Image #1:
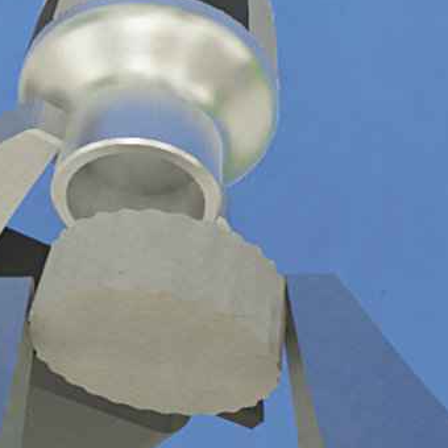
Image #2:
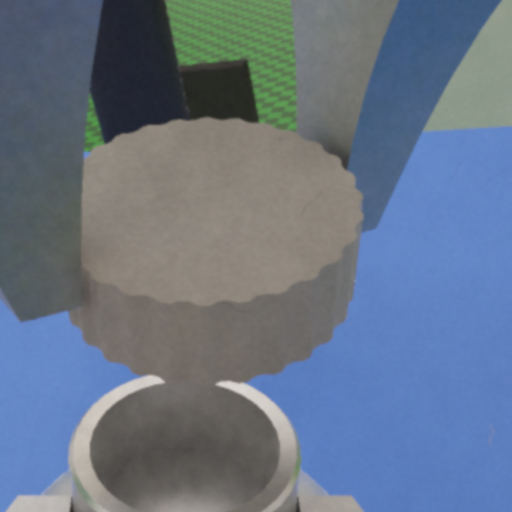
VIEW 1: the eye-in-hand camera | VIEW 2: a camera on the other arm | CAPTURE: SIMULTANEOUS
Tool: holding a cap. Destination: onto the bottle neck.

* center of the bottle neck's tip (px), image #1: [135, 203]
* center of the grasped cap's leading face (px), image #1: [166, 282]
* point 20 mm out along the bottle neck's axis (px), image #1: [122, 302]
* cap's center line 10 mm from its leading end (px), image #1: [153, 345]
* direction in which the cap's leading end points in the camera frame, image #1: [0.17, -0.69, 0.71]
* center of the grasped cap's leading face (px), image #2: [207, 276]
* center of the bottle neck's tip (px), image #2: [184, 443]
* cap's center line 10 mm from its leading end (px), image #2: [205, 211]
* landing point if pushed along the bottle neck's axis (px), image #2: [205, 399]
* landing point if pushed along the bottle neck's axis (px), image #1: [174, 182]
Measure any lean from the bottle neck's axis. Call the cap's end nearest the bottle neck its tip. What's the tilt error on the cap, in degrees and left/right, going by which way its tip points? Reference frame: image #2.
2.1° right
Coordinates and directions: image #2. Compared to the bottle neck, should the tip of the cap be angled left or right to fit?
Left.
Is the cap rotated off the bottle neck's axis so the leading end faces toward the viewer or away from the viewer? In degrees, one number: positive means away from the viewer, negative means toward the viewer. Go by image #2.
7.8
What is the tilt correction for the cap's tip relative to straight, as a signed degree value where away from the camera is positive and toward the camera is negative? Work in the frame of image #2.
-7.8°
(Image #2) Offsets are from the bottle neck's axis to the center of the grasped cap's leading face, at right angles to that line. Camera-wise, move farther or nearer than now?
Nearer
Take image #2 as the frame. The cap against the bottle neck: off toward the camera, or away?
away
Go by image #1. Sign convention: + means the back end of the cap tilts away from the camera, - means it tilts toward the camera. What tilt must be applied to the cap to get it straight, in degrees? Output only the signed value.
-5.9
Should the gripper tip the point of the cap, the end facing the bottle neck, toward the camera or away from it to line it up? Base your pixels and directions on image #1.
Away from it
